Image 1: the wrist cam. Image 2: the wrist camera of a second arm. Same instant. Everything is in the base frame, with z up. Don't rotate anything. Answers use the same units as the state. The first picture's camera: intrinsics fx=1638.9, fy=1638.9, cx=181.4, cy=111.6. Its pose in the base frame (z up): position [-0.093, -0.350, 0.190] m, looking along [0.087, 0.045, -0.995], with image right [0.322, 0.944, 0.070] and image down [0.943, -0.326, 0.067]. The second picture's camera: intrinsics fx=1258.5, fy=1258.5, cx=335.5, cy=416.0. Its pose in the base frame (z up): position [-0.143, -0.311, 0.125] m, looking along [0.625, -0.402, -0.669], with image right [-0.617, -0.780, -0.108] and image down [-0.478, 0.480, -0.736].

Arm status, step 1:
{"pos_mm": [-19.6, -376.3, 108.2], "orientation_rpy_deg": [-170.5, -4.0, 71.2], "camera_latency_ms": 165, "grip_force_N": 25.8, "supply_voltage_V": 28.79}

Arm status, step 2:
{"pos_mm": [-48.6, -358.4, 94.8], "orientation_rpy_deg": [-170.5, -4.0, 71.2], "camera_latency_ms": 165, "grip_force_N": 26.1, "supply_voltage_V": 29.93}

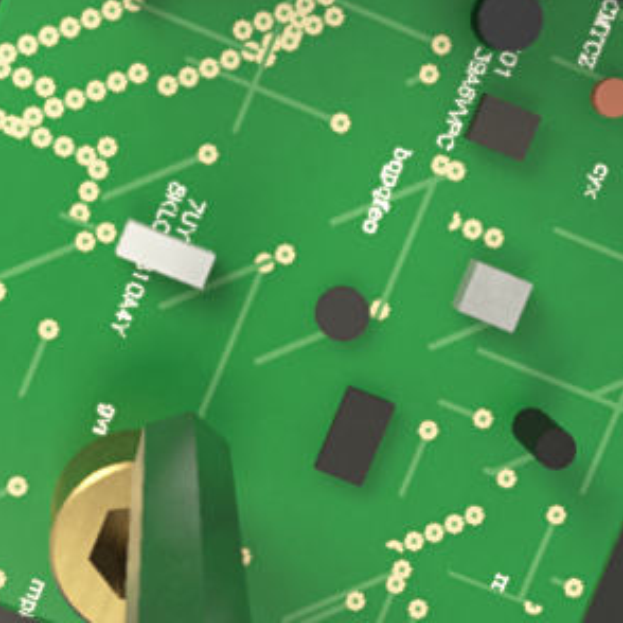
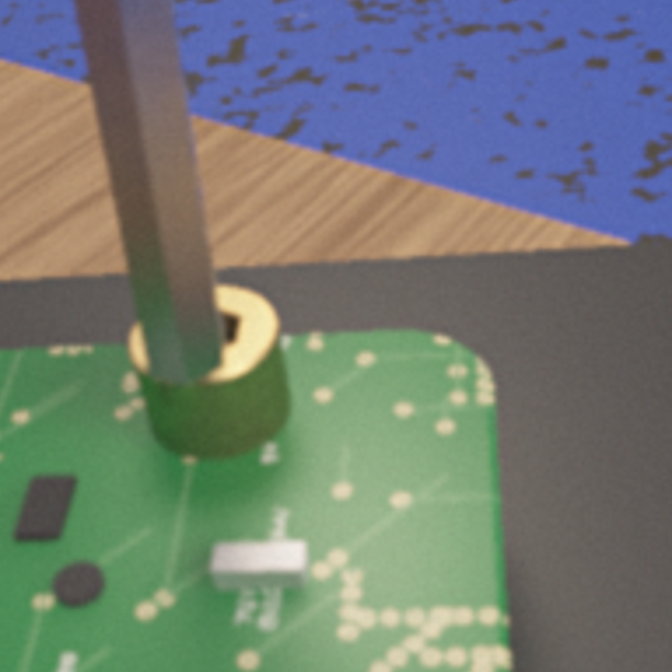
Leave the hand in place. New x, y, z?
[-48.6, -358.4, 94.8]
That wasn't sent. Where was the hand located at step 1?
[-19.6, -376.3, 108.2]
